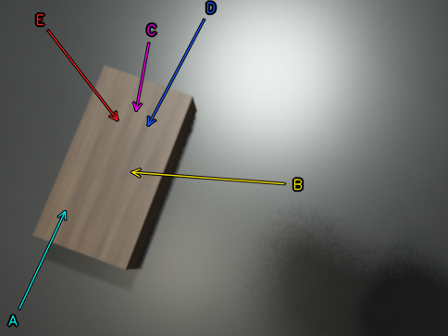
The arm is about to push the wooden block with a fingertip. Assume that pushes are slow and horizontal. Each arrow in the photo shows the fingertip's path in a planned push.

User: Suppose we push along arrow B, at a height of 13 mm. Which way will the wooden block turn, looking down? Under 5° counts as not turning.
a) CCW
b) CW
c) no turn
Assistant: c

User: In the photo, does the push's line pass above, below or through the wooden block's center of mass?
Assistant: Through it

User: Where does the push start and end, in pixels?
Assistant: From (284, 183) to (132, 172)
